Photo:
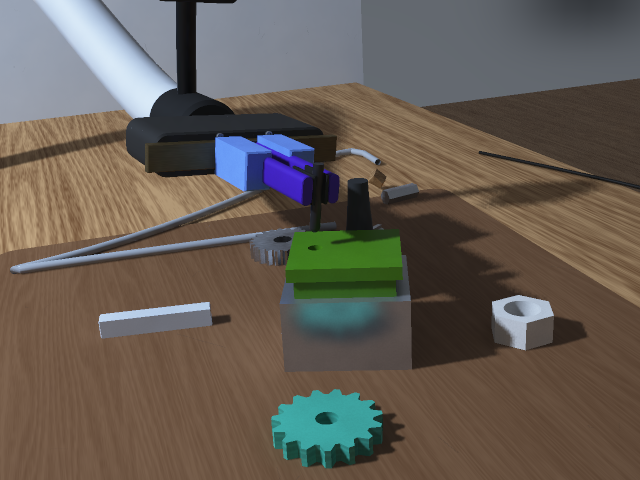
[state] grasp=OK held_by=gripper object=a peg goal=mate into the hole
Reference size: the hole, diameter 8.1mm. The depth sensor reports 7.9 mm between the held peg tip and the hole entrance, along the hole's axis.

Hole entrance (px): (315, 247)
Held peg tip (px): (314, 232)
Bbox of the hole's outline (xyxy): [307, 245, 322, 250]
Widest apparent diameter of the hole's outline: 15 px
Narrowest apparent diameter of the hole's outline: 5 px
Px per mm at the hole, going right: 1.8
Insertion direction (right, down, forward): [0.05, 0.94, 0.35]
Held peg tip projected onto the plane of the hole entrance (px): (315, 245)
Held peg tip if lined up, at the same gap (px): (314, 234)
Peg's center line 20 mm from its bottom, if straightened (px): (312, 197)
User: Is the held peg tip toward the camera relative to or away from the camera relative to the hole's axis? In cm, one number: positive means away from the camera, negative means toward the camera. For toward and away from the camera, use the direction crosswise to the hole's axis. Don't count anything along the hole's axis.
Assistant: 0.34
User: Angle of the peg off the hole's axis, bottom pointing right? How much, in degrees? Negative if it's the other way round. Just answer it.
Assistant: -6.5
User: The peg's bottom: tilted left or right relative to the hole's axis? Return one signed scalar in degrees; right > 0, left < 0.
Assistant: -6.5
